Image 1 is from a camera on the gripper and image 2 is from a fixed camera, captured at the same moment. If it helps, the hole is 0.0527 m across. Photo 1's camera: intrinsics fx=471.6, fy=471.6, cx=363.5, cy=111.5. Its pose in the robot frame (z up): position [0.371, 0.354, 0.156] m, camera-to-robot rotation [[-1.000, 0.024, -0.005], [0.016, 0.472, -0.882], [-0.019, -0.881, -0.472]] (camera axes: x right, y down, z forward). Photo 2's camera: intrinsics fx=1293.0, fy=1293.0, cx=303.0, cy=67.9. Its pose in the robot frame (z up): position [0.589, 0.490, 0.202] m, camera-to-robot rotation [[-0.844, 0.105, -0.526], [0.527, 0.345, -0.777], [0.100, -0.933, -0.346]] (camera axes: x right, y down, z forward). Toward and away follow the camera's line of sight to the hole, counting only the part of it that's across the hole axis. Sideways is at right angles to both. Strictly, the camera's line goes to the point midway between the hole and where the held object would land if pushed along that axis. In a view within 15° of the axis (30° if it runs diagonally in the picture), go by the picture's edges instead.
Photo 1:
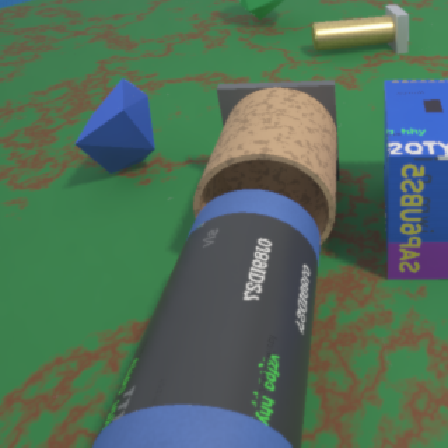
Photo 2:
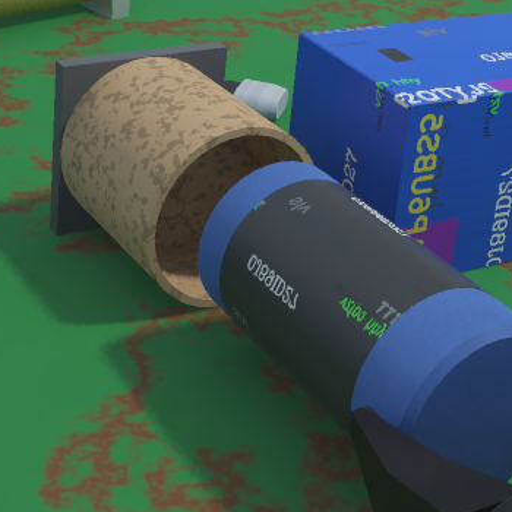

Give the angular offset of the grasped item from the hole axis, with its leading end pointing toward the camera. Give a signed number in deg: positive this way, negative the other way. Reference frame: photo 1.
0
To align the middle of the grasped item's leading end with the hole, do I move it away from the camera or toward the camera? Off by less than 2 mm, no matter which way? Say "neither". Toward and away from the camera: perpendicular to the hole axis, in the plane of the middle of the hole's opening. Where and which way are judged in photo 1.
away
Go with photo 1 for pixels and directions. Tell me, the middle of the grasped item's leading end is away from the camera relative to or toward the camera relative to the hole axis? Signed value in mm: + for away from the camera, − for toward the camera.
-2.9
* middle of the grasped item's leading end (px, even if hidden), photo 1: [258, 236]
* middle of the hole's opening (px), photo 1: [265, 212]
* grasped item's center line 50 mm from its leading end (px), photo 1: [225, 360]
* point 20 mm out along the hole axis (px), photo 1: [257, 247]
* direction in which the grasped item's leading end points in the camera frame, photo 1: [-0.01, -0.46, 0.89]
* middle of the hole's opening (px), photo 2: [235, 218]
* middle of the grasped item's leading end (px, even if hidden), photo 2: [269, 235]
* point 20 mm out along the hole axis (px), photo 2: [272, 249]
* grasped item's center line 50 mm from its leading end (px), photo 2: [370, 323]
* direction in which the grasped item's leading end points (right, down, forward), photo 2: [-0.53, -0.34, 0.78]
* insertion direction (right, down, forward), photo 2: [-0.55, -0.34, 0.76]
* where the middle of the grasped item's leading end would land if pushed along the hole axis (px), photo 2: [237, 209]
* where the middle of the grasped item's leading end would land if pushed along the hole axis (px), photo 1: [264, 206]
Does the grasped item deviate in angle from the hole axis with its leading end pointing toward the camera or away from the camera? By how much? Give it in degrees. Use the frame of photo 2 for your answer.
away, 1°
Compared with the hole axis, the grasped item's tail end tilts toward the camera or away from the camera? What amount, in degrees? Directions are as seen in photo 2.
toward, 1°
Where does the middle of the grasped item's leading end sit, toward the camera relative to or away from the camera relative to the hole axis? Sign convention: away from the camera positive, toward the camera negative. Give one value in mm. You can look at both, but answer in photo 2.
-1.8
